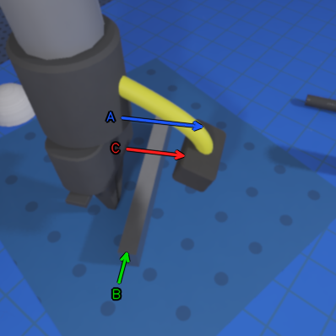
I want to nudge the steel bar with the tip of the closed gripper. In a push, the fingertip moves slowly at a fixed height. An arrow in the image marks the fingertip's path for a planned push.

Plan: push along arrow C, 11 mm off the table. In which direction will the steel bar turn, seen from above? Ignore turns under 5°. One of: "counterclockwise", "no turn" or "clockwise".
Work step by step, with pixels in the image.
The push goes from (127, 149) to (182, 155).
In the image, it goes mostly right.
The center of mass is at (149, 180).
The push's line passes above the center of mass.
Pushing right, above the center of mass, turns it clockwise.
Answer: clockwise
